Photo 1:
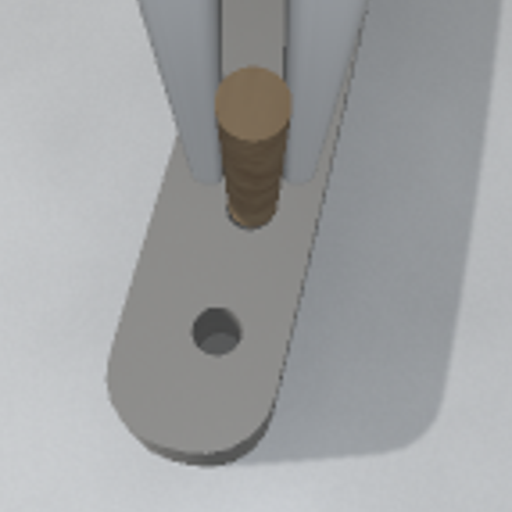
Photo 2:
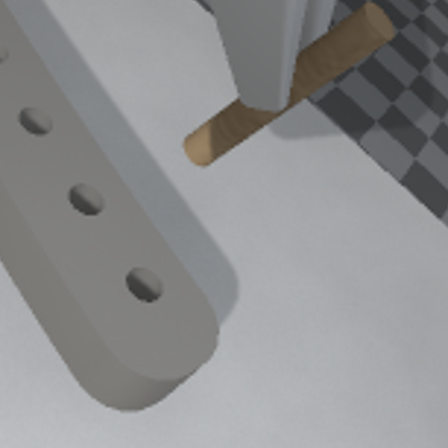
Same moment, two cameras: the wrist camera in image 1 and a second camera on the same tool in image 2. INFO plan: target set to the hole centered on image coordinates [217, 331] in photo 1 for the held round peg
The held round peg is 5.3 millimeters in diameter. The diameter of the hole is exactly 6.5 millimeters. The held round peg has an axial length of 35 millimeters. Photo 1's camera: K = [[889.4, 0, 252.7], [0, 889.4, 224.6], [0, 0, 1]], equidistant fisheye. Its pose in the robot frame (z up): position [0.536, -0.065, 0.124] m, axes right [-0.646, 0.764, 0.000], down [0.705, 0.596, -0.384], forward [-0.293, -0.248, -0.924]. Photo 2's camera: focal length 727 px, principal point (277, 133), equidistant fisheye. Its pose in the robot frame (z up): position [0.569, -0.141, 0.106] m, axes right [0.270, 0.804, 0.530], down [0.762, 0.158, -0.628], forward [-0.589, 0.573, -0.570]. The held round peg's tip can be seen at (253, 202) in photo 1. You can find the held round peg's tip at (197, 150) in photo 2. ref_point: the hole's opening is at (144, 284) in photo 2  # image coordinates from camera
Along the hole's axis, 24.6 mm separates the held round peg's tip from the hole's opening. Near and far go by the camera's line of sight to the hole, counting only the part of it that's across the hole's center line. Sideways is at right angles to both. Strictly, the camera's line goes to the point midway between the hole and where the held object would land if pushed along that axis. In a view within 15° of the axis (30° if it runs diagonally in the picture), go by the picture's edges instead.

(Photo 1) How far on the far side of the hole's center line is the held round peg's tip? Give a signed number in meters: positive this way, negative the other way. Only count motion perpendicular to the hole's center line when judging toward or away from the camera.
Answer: 0.0068
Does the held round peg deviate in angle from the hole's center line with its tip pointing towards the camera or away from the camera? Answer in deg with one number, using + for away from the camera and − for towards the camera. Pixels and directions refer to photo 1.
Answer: 13
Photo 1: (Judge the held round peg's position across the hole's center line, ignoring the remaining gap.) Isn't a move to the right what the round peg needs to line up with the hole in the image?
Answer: No
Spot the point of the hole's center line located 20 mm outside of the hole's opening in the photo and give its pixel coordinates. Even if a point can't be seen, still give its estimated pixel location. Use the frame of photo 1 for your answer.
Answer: (210, 280)
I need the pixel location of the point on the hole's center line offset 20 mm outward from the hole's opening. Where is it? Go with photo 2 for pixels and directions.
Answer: (201, 216)
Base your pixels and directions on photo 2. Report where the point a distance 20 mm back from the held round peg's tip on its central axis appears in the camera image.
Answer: (293, 81)
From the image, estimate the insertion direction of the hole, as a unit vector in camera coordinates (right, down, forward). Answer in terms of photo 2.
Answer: [-0.53, 0.63, 0.57]
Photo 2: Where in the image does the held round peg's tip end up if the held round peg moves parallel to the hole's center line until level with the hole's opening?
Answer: (130, 240)
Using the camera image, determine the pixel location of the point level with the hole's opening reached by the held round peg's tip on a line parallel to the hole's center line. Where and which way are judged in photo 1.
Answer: (253, 278)
